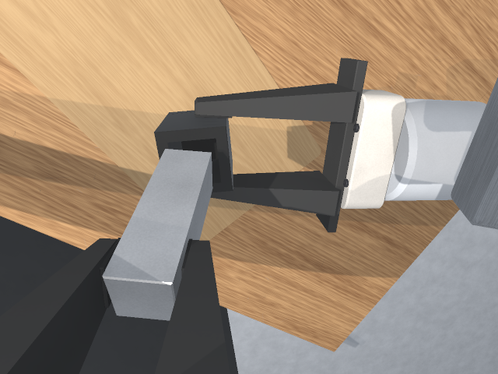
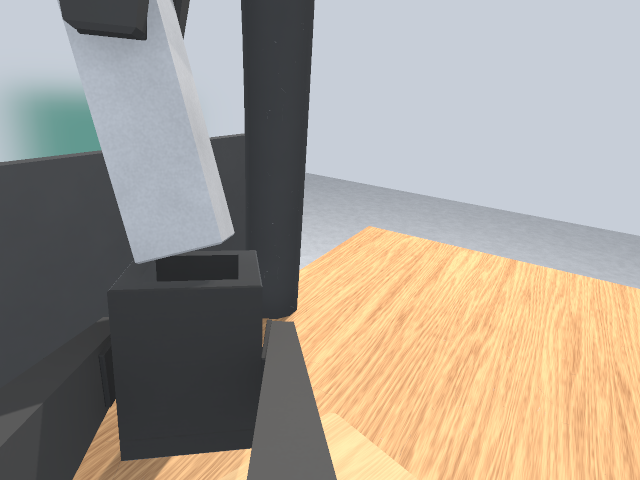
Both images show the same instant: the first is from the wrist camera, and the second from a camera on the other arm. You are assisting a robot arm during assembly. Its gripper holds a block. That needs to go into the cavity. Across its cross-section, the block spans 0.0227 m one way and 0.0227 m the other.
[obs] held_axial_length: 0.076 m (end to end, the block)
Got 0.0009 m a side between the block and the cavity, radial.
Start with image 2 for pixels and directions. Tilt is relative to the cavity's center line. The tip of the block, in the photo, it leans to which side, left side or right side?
right
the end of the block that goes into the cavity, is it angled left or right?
right
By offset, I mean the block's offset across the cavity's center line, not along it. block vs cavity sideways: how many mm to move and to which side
0.9 mm, right
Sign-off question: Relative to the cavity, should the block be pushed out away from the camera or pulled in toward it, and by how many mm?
In toward the camera, 2.4 mm
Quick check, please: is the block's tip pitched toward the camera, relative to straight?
Yes
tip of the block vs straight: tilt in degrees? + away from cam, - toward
-10°
